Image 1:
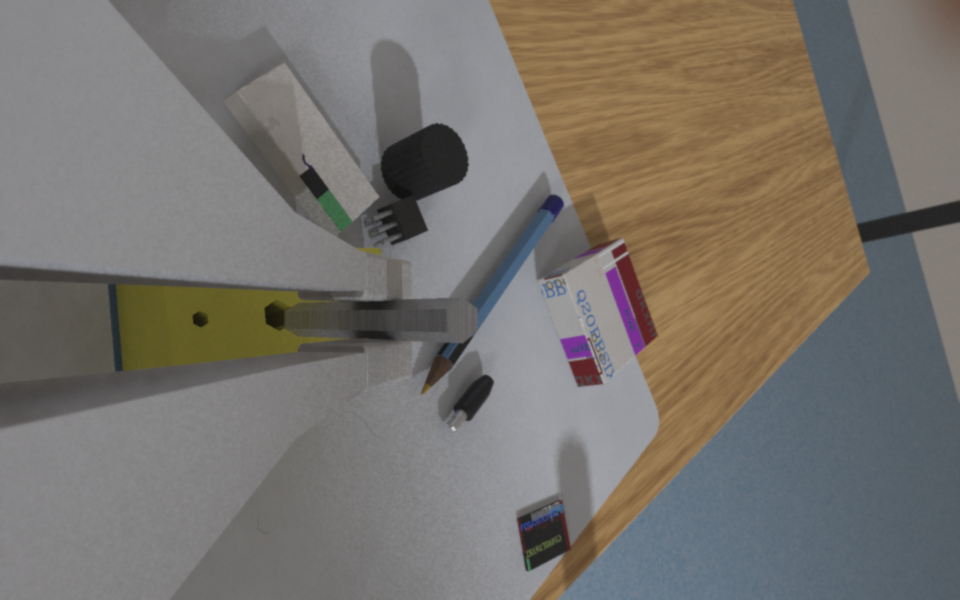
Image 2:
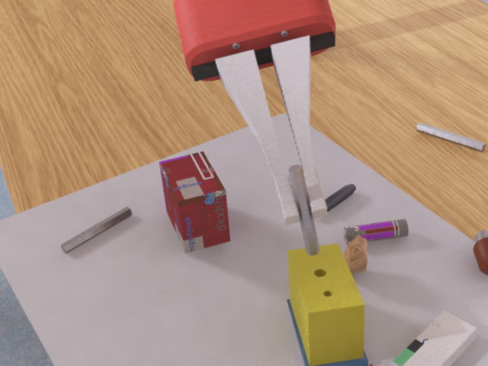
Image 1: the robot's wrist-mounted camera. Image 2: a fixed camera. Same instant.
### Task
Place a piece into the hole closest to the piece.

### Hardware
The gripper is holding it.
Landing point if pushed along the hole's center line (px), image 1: (271, 328)
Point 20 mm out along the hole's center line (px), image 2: (319, 249)
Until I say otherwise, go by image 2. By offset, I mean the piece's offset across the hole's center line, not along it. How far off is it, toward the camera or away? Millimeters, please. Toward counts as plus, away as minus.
-1.7 mm
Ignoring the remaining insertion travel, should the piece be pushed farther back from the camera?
No.
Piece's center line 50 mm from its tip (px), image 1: (409, 320)
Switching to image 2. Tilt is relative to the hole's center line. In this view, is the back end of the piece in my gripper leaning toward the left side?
Yes
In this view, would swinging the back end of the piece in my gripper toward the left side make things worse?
Yes
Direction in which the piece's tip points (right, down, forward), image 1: [-0.67, 0.02, 0.74]
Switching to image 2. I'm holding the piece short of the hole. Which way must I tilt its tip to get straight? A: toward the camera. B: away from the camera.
A
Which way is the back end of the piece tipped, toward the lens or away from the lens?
Toward the lens
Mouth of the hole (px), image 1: (278, 315)
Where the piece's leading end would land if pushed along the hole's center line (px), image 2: (313, 271)
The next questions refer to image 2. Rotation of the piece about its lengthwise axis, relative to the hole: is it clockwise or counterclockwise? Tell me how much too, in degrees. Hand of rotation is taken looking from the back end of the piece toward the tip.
Clockwise, 2°
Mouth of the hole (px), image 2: (320, 273)
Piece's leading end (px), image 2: (313, 251)
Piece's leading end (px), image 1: (298, 319)
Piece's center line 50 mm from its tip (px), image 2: (300, 191)
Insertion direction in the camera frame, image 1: [-0.64, 0.17, 0.75]
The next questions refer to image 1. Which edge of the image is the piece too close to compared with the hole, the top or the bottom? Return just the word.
bottom
